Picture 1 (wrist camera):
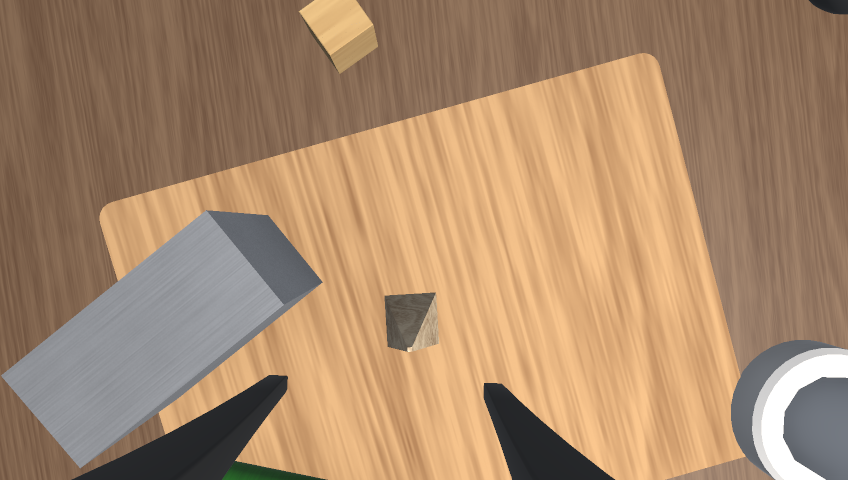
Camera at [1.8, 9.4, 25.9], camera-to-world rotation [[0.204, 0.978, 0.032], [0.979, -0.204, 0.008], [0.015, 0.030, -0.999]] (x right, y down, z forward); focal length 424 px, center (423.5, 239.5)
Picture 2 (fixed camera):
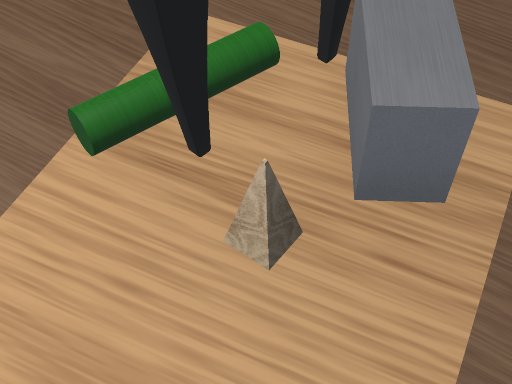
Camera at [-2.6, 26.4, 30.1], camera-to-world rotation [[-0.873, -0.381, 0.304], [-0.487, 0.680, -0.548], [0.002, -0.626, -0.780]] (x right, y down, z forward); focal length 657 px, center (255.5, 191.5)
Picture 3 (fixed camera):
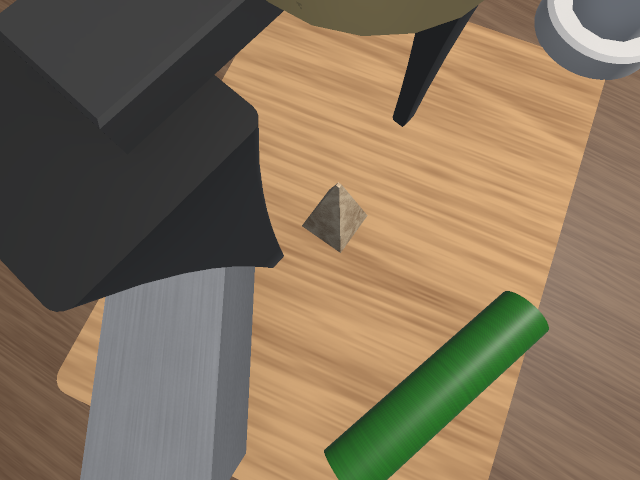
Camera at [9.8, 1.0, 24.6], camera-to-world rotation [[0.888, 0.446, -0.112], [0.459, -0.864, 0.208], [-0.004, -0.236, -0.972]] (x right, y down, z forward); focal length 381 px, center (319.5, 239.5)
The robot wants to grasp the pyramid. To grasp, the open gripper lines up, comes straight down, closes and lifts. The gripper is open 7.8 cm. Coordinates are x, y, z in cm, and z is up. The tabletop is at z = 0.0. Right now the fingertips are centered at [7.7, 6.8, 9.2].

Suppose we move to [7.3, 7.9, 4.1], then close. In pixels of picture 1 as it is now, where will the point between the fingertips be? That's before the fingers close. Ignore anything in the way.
[411, 337]

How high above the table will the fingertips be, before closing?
4.1 cm

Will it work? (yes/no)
yes
